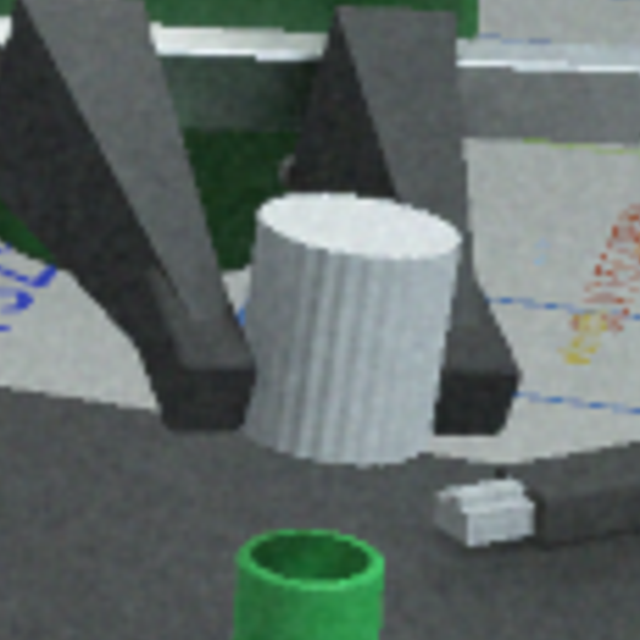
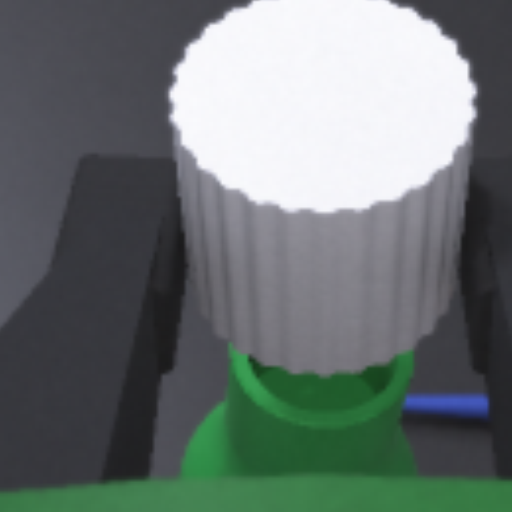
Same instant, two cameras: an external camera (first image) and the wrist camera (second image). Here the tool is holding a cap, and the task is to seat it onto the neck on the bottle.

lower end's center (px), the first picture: [329, 428]
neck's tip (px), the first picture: [311, 557]
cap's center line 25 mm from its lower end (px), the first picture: [358, 237]
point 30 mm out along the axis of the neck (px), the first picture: [326, 333]
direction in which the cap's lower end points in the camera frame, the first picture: [-0.12, 0.93, 0.36]
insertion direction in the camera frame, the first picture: [-0.04, 0.92, 0.39]
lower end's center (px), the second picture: [323, 267]
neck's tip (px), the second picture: [323, 351]
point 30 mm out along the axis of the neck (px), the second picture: [351, 184]
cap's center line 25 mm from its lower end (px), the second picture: [323, 105]
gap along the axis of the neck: 17.0 mm
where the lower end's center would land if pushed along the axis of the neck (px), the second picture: [308, 354]
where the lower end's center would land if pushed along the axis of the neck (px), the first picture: [320, 554]
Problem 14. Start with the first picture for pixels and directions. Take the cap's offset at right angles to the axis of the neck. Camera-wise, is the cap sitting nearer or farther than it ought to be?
farther
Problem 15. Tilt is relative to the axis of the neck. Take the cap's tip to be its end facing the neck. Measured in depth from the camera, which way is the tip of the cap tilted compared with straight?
Toward the camera
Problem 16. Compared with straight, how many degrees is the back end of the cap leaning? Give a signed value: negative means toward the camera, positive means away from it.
+2.1°
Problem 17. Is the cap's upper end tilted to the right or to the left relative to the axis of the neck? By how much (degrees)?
right, 4.2°
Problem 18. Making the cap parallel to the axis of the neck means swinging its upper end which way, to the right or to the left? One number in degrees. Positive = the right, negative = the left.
-4.2
